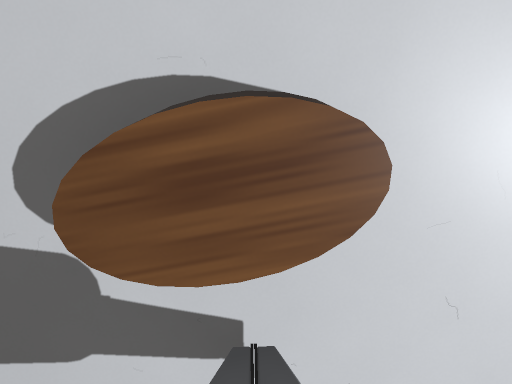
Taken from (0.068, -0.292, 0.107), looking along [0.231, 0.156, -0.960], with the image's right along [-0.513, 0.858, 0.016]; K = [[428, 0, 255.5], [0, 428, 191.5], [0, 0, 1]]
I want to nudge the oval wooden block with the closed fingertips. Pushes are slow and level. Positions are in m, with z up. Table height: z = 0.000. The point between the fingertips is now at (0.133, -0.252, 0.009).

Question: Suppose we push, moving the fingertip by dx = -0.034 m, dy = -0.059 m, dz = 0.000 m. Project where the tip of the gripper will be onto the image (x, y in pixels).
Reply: (110, 142)

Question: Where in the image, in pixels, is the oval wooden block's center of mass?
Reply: (223, 184)

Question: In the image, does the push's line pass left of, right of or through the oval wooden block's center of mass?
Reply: Left of it

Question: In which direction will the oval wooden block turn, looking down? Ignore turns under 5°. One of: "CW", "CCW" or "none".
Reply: CW
